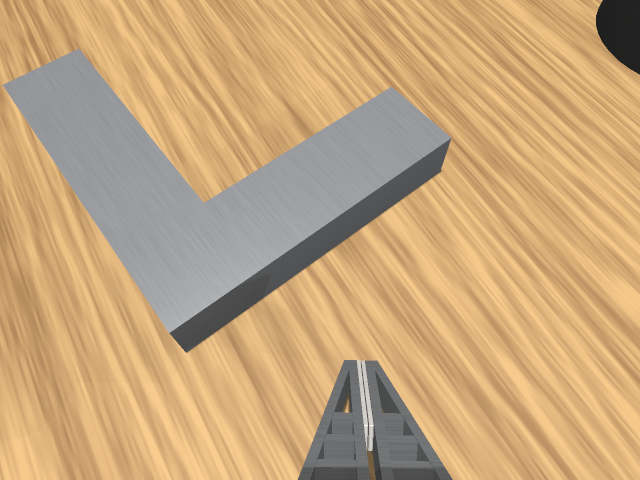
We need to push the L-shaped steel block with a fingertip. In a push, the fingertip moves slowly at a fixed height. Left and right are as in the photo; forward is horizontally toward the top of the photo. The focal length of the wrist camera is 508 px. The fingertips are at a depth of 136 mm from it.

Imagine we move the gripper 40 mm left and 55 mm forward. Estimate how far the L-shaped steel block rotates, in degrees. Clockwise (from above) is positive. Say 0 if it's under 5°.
0

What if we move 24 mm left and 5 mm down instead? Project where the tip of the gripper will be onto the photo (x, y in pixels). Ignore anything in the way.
[272, 375]

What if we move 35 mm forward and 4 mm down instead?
[355, 258]

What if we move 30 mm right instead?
[473, 370]
